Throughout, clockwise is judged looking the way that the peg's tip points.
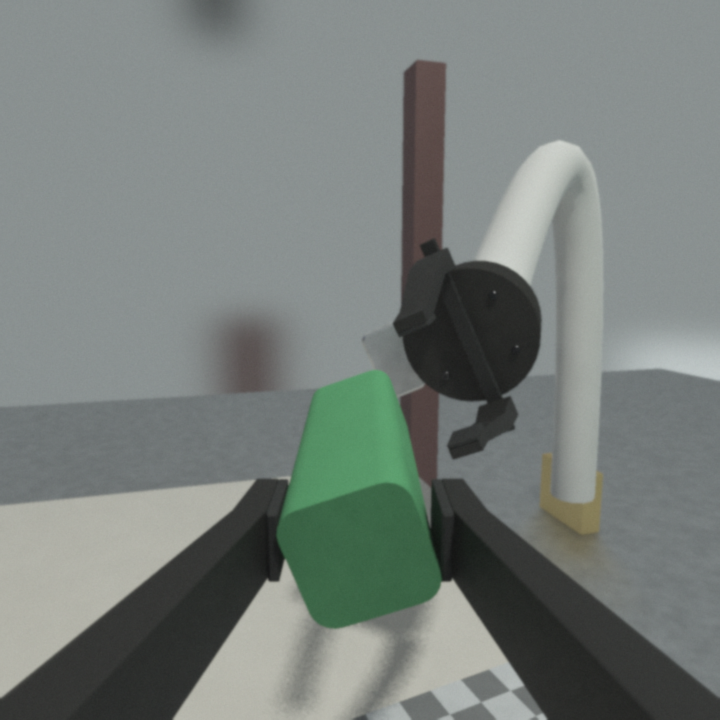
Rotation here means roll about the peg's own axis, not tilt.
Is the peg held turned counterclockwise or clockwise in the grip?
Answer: counterclockwise
